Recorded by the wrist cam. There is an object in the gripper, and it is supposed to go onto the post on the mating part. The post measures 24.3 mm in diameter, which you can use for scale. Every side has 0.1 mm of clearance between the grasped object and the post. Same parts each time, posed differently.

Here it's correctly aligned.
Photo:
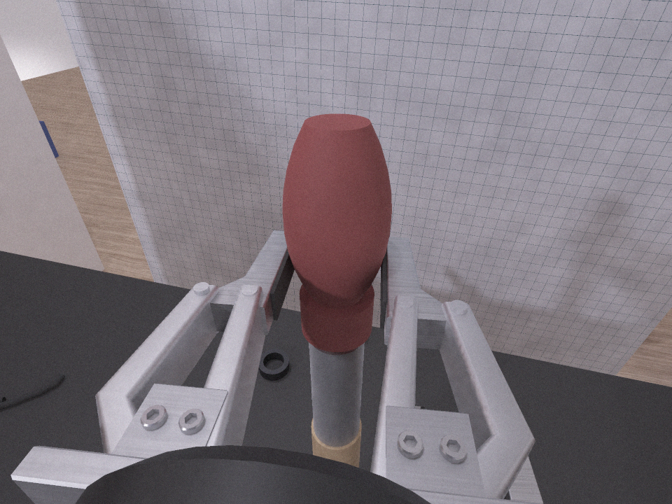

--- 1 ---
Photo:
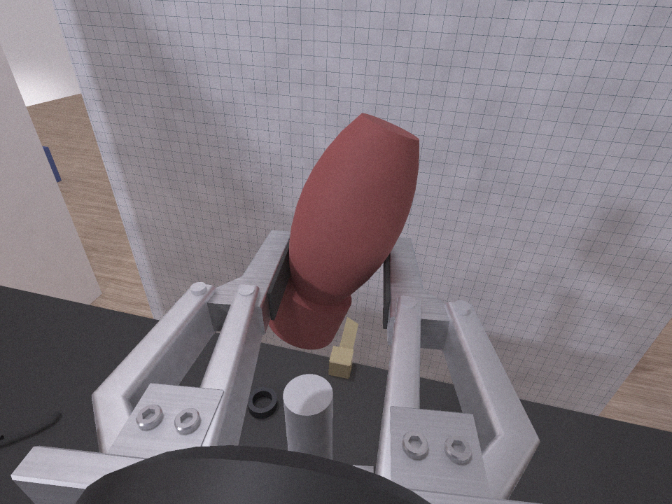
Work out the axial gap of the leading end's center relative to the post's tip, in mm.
49 mm

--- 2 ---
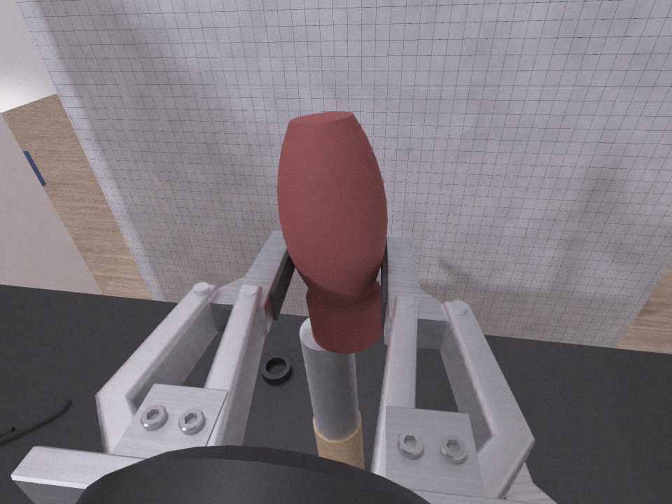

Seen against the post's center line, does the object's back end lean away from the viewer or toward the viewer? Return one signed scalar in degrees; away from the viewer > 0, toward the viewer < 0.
5

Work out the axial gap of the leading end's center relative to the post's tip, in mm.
9 mm

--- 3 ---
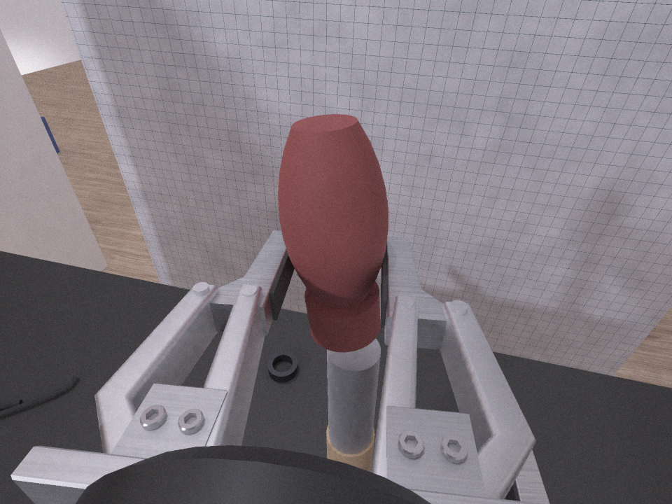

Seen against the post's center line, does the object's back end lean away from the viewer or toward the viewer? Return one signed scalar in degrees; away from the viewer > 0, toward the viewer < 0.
1

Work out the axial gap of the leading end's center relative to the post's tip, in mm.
16 mm

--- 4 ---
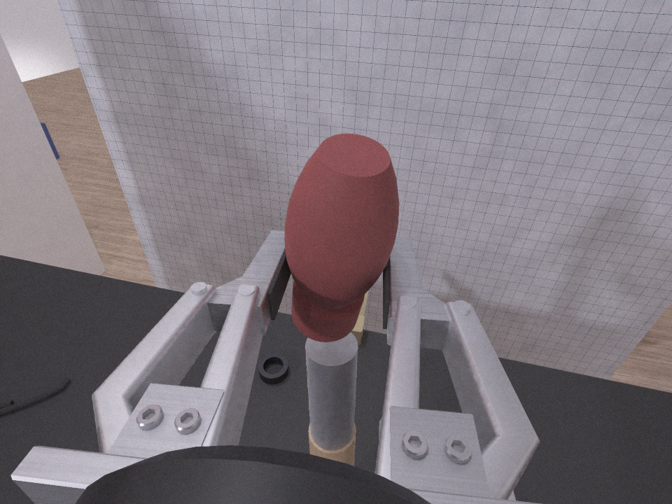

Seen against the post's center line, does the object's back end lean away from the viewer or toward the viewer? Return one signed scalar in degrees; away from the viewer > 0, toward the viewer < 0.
-17

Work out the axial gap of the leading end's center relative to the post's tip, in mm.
16 mm

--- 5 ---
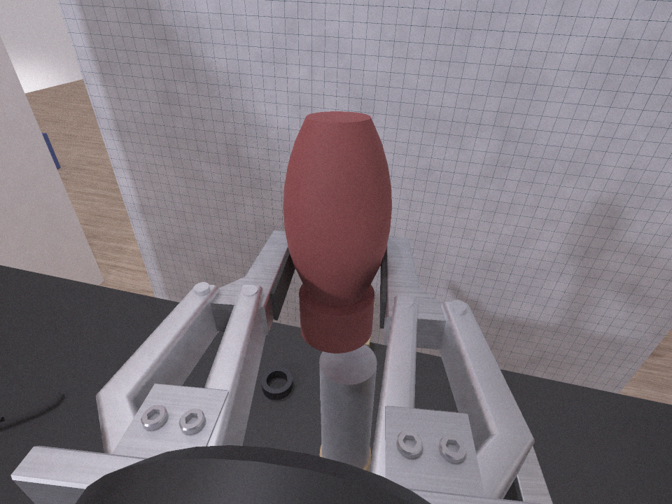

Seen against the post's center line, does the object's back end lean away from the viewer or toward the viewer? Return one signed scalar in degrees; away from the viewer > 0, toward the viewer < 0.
2

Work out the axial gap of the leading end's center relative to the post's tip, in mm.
13 mm

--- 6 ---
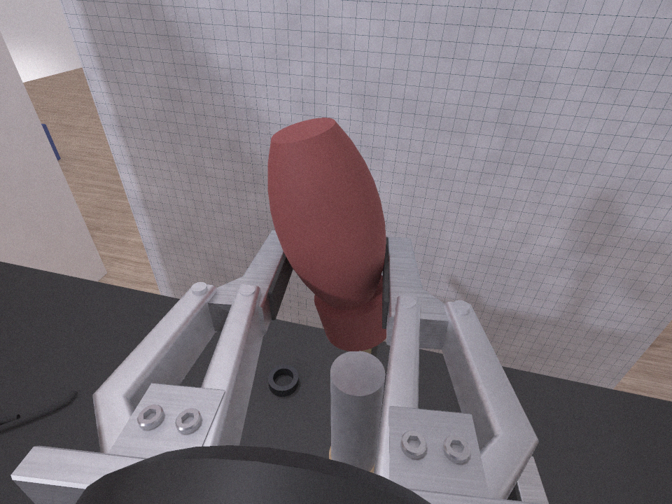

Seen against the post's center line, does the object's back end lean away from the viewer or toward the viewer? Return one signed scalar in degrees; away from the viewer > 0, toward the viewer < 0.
-3

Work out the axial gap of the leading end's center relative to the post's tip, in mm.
23 mm

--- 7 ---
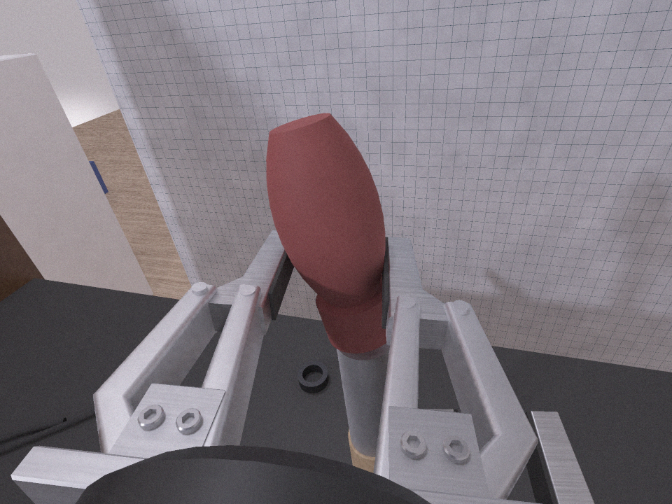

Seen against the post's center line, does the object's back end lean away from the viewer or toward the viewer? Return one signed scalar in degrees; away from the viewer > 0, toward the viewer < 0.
3

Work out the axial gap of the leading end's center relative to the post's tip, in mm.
6 mm
